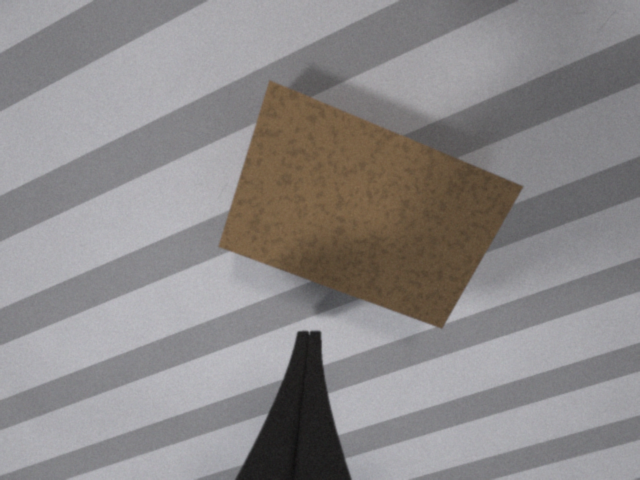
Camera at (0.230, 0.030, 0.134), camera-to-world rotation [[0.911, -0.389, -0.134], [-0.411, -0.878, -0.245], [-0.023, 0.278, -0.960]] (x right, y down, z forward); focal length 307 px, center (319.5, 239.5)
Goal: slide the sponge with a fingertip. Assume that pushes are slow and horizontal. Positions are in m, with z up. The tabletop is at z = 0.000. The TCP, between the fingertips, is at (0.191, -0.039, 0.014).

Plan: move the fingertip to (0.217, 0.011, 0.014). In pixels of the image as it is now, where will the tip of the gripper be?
(317, 211)

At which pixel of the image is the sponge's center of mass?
(361, 211)

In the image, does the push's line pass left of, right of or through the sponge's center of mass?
Left of it

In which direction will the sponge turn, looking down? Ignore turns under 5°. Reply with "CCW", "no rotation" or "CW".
CW

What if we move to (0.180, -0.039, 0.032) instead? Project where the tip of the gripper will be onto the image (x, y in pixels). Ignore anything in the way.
(283, 369)

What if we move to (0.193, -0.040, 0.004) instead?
(315, 323)
